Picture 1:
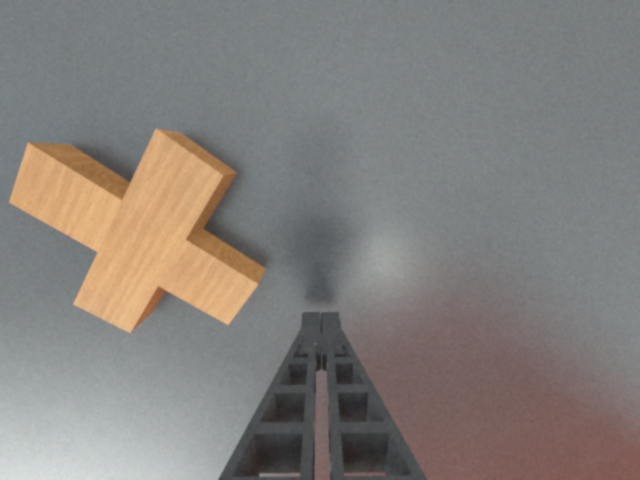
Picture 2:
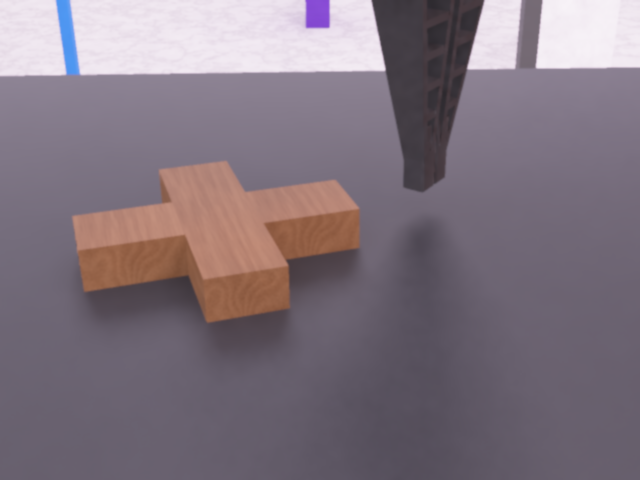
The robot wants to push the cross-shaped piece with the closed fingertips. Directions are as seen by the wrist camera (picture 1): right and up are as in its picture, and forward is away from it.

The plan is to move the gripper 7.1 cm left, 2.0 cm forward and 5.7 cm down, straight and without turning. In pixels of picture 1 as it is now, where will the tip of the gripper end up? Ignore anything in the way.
[205, 400]

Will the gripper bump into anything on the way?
No.

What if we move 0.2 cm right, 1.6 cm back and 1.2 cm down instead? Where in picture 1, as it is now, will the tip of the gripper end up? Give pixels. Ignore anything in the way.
[324, 356]

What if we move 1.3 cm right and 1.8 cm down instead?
[344, 352]

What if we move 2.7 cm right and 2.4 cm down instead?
[371, 364]

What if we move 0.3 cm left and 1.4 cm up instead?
[316, 293]
